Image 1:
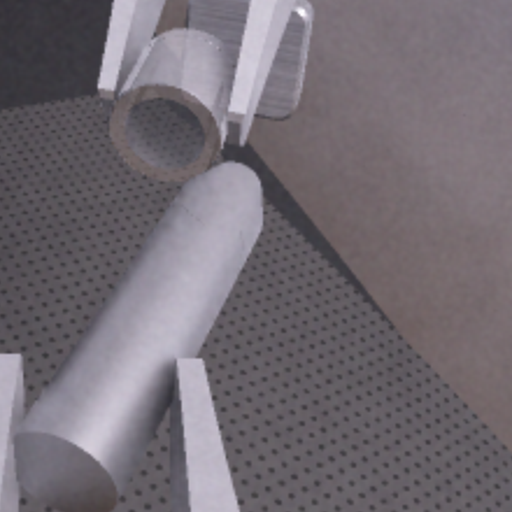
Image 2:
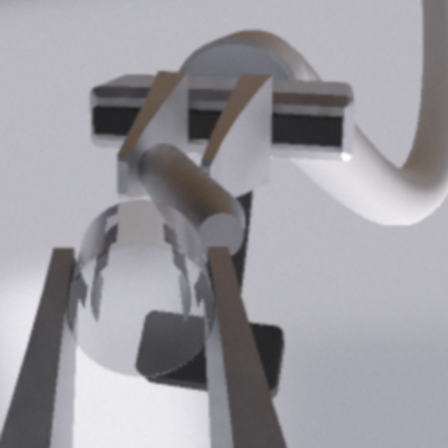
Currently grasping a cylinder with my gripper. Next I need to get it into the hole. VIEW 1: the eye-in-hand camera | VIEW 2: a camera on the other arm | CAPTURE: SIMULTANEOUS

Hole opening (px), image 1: (164, 134)
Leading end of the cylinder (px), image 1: (235, 185)
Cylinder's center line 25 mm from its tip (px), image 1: (187, 266)
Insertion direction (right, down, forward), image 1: [0.29, -0.62, 0.73]
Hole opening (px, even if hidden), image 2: (140, 258)
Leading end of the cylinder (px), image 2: (220, 236)
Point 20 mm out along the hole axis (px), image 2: (140, 224)
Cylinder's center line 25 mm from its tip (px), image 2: (194, 206)
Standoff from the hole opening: 12 mm
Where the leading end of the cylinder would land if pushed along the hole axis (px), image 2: (227, 257)
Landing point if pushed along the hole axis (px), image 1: (246, 149)
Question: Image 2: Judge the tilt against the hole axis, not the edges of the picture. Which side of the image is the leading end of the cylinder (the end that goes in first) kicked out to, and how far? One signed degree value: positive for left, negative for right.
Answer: -7.9°
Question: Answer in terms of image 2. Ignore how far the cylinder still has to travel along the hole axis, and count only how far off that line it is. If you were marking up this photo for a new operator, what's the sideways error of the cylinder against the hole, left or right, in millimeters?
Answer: Right, 16 mm
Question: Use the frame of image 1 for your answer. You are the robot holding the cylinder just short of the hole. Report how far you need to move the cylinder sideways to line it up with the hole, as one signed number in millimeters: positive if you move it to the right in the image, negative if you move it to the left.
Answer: -16 mm
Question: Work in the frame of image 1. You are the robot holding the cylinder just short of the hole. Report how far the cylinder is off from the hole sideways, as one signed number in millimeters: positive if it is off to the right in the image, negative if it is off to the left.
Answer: +16 mm
